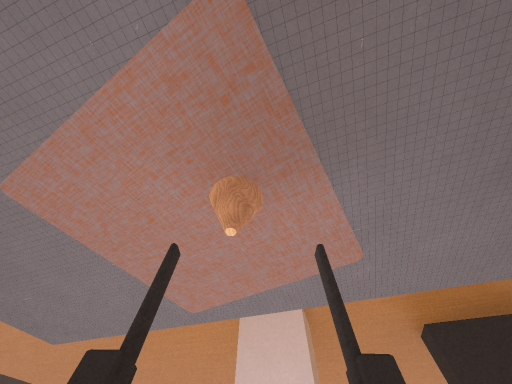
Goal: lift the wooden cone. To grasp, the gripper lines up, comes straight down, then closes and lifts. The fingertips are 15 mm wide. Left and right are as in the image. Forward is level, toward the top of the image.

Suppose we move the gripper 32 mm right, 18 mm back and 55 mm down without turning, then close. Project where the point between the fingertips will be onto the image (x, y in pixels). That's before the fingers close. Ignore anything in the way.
(280, 219)

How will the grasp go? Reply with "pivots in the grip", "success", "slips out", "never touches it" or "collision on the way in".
collision on the way in

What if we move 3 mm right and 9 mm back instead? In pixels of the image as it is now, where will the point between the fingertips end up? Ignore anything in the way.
(251, 257)

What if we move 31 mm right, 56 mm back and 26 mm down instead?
(279, 266)

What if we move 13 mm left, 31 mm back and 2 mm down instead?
(232, 272)

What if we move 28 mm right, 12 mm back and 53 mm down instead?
(277, 216)

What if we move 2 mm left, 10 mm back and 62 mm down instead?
(248, 209)

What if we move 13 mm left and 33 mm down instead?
(234, 220)

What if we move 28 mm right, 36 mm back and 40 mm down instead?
(277, 242)

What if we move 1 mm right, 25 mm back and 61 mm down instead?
(251, 220)
